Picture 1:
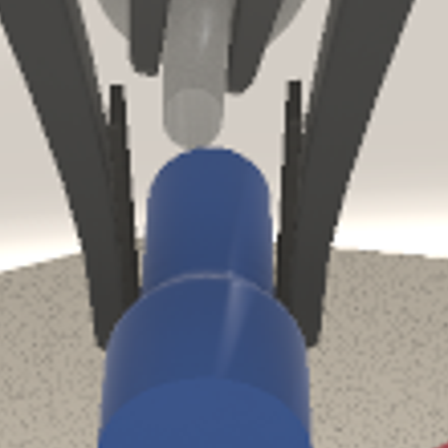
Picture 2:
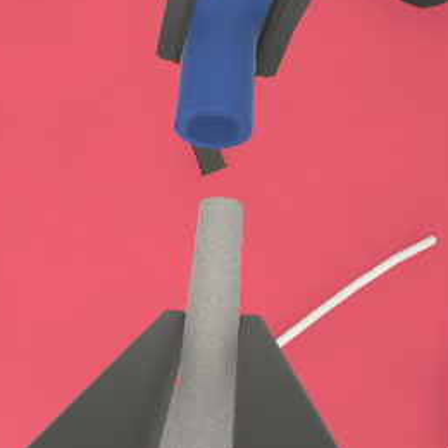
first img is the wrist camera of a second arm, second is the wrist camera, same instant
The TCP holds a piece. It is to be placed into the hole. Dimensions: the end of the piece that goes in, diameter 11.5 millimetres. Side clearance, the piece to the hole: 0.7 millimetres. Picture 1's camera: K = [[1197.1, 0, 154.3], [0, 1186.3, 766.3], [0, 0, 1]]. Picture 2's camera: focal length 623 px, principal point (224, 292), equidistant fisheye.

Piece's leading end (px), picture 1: (192, 119)
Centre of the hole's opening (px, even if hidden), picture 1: (209, 205)
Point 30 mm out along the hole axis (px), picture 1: (211, 94)
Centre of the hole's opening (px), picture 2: (213, 130)
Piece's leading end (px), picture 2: (221, 205)
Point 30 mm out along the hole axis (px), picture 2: (203, 253)
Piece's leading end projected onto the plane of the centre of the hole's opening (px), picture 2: (226, 127)
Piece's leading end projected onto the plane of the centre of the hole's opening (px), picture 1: (190, 192)
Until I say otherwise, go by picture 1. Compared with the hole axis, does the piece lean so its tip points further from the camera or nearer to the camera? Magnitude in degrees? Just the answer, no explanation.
3.0 deg nearer
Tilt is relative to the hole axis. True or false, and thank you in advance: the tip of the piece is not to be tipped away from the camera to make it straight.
False
